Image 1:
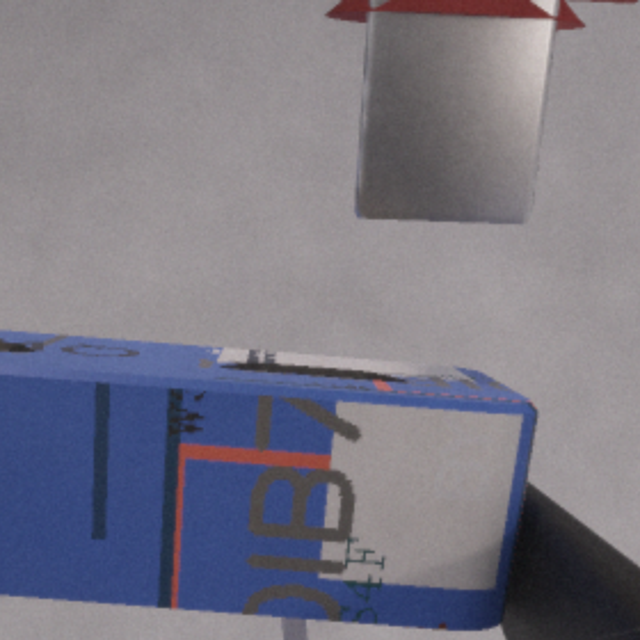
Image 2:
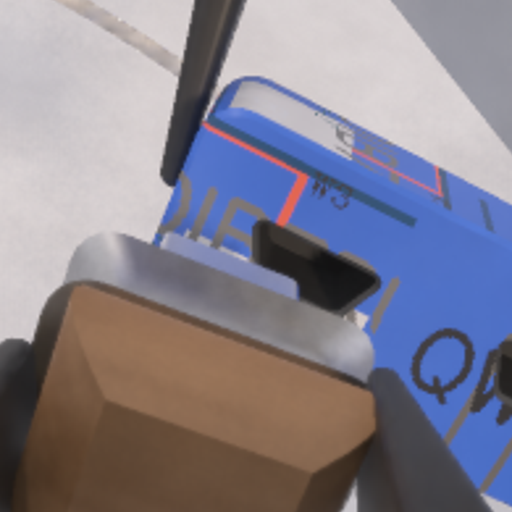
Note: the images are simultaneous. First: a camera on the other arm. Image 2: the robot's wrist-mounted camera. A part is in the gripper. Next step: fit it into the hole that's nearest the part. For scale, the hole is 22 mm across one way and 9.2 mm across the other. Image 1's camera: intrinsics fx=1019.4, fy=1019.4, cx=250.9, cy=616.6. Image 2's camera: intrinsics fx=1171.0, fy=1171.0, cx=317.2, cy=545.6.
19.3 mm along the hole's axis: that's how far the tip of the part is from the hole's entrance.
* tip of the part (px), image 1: (436, 220)
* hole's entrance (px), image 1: (313, 370)
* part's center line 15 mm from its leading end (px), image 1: (449, 84)
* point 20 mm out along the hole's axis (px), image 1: (328, 205)
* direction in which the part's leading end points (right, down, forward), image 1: [-0.04, 0.92, 0.39]
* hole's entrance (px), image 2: (308, 275)
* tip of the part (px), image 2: (224, 280)
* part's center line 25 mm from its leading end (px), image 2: (213, 337)
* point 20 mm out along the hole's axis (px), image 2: (301, 319)
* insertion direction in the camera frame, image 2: [0.05, -0.54, 0.84]
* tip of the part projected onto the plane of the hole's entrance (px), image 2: (237, 240)
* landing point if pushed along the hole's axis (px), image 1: (415, 379)
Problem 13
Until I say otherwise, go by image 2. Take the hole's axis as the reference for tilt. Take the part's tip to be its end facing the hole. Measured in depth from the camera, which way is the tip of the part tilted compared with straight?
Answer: Away from the camera
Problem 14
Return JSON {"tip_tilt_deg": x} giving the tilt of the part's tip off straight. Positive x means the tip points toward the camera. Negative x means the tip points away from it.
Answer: {"tip_tilt_deg": -3}
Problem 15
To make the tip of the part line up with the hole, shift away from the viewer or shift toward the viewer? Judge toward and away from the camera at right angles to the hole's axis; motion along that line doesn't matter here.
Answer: away
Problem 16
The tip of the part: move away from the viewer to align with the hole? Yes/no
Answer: yes
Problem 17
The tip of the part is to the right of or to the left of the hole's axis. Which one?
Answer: left
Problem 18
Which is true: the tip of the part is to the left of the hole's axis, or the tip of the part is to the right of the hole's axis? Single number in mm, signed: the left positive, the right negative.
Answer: +13.1
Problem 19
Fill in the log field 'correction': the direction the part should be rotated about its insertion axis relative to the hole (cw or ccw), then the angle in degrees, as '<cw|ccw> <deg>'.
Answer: cw 4
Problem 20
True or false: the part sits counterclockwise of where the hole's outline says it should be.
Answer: True.
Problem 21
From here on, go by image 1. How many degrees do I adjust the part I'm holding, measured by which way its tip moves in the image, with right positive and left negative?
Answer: -2°
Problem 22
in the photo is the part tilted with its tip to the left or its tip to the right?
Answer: right
